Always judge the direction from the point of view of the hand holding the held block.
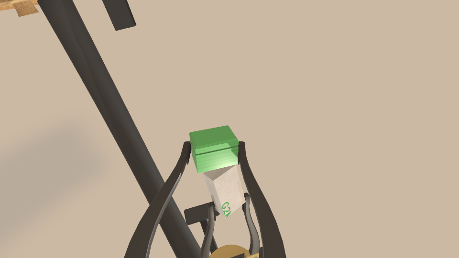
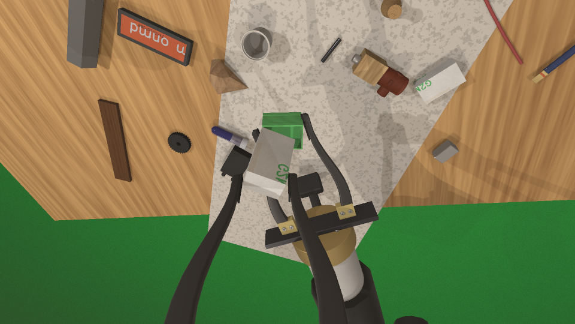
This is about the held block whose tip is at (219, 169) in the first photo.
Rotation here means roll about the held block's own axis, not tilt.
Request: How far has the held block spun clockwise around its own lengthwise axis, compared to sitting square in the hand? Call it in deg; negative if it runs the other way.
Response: +20

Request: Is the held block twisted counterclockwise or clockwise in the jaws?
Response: clockwise
